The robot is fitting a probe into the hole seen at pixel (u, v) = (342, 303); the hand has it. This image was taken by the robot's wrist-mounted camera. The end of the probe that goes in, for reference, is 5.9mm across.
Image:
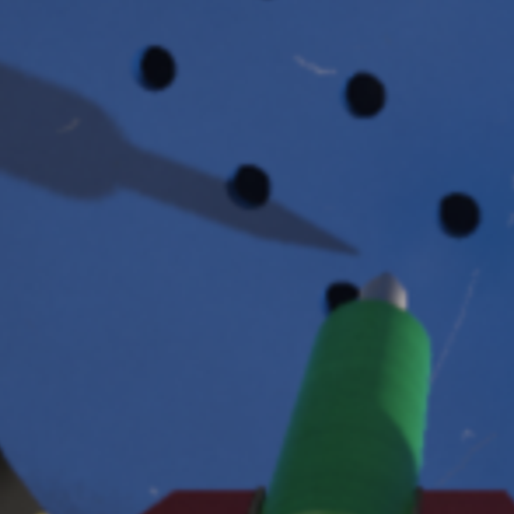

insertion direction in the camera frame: [0.11, -0.17, 0.98]
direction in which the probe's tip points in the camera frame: [0.00, -0.30, 0.96]

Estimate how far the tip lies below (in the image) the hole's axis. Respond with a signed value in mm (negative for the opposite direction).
-5.1

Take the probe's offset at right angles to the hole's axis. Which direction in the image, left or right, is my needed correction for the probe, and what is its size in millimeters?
Left, 6.9 mm

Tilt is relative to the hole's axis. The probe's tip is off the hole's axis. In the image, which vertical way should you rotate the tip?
Down
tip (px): [387, 273]
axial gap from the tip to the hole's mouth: 3.1 mm
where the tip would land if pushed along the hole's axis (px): [392, 267]
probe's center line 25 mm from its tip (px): [372, 353]
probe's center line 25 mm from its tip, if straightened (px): [348, 327]
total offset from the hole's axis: 8.6 mm
